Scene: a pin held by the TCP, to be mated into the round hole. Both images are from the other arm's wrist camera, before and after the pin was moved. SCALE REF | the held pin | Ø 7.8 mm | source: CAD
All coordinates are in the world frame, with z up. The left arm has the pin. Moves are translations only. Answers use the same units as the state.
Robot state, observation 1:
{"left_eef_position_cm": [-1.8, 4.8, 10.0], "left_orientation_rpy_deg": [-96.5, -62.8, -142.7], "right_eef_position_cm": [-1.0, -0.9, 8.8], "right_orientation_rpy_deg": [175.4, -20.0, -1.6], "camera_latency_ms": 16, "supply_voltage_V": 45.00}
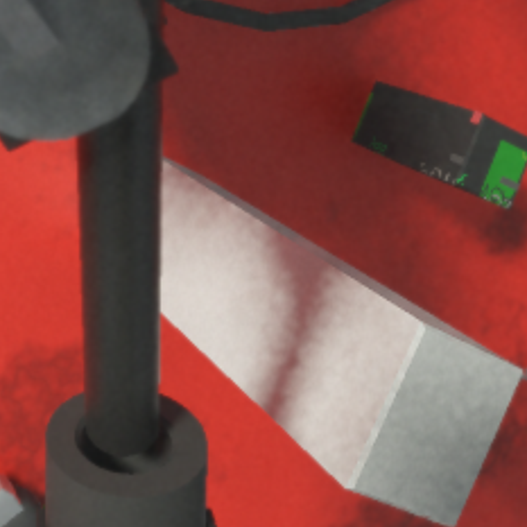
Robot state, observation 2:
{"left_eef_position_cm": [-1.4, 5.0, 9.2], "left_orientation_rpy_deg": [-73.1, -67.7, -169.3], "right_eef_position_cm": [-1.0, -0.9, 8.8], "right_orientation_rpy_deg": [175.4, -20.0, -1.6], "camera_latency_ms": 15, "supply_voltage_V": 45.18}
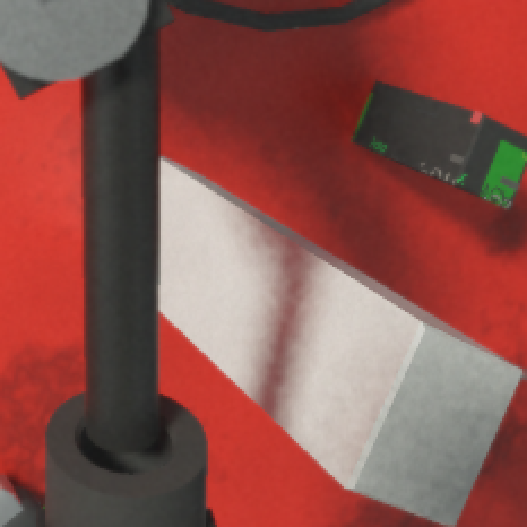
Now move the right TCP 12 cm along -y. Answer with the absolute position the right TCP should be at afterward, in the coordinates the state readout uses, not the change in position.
[-1.0, -12.9, 8.8]

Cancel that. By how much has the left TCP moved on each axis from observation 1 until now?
[0.4, 0.2, -0.8]
